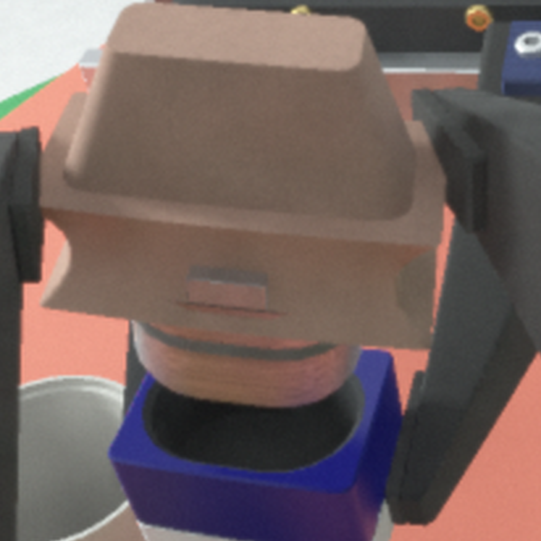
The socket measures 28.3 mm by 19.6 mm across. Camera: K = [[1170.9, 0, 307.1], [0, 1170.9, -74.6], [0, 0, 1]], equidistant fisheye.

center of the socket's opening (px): [251, 405]
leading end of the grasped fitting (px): [248, 347]
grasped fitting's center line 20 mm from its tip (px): [243, 228]
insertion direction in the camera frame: [0.16, 0.89, 0.42]
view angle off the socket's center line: 43°
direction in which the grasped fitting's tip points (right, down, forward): [0.00, 0.89, 0.46]
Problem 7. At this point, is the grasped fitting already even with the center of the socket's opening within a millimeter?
no
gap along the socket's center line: 14 mm
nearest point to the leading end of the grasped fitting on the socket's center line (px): [230, 334]
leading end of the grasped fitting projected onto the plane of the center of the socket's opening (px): [268, 417]
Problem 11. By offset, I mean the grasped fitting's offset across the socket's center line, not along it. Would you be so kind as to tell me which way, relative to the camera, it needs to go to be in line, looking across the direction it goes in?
Away from the camera
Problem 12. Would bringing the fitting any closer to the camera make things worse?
Yes
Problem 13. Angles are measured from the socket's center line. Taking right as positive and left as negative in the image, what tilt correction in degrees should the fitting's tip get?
9°
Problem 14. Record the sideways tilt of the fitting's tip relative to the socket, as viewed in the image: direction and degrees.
Left, 9°
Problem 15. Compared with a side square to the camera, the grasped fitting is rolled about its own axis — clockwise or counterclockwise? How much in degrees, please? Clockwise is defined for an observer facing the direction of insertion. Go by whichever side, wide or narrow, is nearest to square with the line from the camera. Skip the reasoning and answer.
clockwise, 11°
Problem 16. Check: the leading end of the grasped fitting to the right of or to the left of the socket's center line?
right
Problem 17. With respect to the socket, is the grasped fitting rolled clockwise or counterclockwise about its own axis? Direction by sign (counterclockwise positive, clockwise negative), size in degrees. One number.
+8
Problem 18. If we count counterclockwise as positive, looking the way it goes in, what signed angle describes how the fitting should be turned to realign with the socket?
-8°
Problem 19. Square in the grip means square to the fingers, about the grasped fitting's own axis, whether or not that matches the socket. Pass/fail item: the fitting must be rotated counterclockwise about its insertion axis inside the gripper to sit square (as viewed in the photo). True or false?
True
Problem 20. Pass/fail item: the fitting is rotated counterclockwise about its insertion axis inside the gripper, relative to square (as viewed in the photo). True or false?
False
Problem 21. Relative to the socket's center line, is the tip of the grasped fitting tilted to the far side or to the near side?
far side
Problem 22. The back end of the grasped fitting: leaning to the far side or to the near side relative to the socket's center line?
near side
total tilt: 10°
